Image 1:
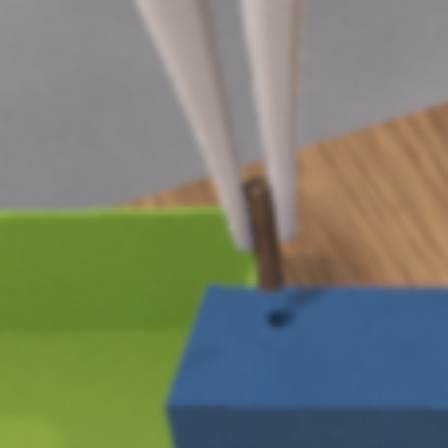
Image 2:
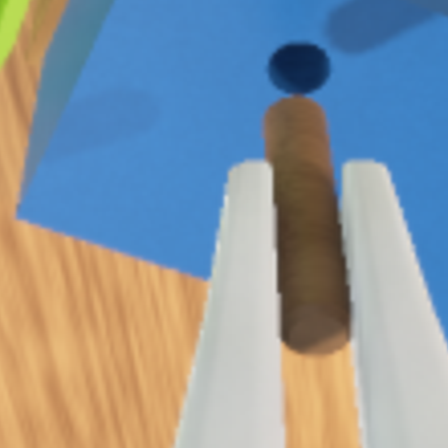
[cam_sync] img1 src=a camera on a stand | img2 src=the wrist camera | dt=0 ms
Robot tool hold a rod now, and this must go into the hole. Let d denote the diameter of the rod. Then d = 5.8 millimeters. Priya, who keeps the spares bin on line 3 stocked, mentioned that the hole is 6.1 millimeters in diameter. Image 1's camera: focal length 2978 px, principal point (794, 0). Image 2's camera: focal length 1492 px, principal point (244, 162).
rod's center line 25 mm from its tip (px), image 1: (258, 193)
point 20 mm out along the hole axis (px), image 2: (307, 201)
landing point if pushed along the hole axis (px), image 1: (277, 317)
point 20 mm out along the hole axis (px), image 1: (268, 244)

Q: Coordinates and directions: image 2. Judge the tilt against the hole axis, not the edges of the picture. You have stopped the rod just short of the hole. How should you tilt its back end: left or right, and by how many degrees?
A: Left, 1.7°

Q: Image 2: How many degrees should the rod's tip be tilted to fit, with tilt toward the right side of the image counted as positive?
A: 1.7°
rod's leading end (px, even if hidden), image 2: (294, 117)
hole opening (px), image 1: (281, 317)

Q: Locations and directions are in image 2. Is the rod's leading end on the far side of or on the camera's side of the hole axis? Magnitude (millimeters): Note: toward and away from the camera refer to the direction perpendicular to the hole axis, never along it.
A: camera's side, 1 mm
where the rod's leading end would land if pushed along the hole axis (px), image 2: (291, 64)
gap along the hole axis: 9 mm
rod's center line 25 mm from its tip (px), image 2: (314, 309)
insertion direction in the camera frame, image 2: [-0.01, -0.61, 0.79]
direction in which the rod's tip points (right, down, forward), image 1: [0.01, 0.83, 0.56]
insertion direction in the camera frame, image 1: [0.05, 0.83, 0.56]
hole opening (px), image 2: (299, 68)
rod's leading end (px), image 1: (271, 286)
